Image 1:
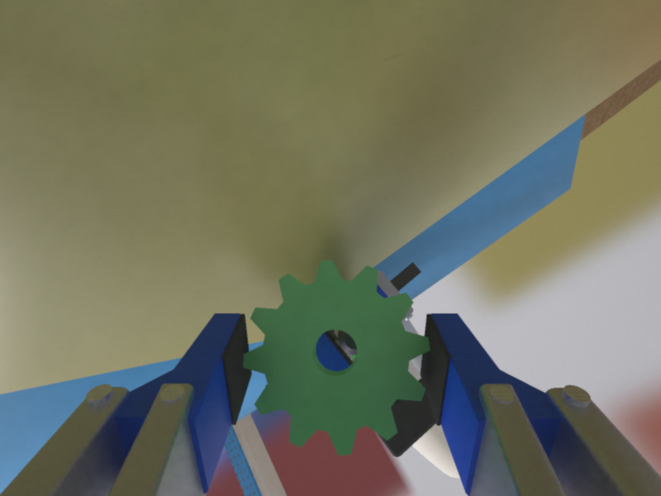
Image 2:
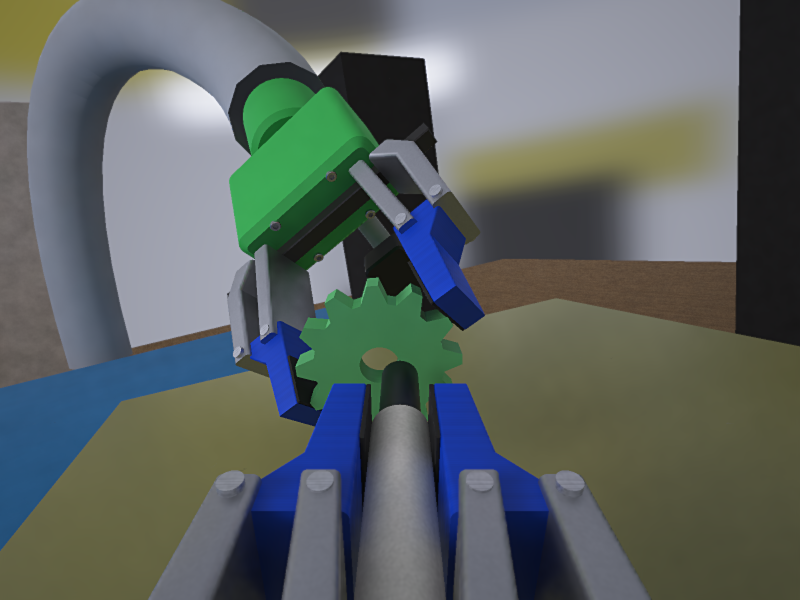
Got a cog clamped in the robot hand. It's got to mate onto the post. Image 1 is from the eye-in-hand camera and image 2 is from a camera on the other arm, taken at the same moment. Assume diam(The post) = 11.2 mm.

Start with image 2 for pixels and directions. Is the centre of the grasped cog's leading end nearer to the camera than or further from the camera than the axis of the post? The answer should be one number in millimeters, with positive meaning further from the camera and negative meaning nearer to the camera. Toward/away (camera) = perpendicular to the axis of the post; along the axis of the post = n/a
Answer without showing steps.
+2.1

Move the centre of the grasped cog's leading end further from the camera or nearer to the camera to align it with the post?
Nearer

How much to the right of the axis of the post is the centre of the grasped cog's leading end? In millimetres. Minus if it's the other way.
-6.6

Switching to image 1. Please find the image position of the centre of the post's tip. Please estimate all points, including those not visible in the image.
(354, 338)

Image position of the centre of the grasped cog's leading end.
(336, 349)

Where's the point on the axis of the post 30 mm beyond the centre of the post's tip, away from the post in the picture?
(361, 346)

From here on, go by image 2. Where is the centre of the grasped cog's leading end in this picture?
(379, 365)

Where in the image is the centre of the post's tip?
(399, 373)

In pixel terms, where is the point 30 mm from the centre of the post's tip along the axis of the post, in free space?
(399, 331)

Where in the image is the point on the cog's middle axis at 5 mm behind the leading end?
(379, 358)

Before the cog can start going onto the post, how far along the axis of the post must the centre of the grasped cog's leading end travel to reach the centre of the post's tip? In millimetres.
7.9 mm

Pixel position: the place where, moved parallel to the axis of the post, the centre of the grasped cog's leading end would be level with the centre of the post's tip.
(378, 378)

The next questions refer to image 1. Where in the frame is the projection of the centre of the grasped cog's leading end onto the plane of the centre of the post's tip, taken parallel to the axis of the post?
(336, 347)
